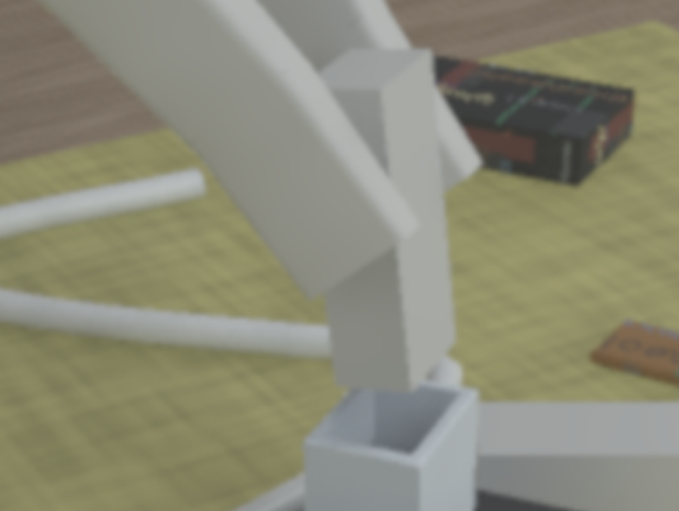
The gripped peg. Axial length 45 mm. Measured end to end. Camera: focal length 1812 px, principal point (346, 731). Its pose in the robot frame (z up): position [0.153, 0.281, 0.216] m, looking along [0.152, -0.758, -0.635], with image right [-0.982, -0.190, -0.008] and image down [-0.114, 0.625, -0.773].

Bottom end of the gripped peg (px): (396, 363)
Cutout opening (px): (392, 414)
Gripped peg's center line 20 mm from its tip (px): (383, 238)
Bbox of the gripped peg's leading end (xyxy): [335, 336, 455, 392]
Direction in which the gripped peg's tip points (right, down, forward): [0.11, 0.81, 0.58]
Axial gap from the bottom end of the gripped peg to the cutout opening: 8.0 mm
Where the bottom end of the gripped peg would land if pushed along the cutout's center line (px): (396, 409)
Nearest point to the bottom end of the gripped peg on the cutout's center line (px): (393, 368)

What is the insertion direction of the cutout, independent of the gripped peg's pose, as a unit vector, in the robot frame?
[0.00, 0.00, -1.00]

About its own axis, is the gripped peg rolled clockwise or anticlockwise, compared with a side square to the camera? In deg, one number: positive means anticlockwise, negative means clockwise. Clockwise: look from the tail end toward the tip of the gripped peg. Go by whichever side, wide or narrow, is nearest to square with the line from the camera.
-25

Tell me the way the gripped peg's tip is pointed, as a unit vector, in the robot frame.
[-0.12, 0.05, -0.99]

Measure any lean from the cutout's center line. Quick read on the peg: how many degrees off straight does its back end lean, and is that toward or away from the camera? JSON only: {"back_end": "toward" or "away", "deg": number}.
{"back_end": "away", "deg": 4}

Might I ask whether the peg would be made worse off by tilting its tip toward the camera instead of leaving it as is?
Yes

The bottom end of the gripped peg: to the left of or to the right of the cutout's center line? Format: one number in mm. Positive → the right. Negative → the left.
0.5

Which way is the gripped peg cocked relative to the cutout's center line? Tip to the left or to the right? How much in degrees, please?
6° right

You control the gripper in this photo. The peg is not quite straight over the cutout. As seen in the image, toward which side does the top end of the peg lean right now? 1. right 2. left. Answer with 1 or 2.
2

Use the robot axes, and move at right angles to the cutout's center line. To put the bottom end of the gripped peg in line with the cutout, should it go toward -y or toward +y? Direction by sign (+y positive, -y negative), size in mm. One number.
1.5
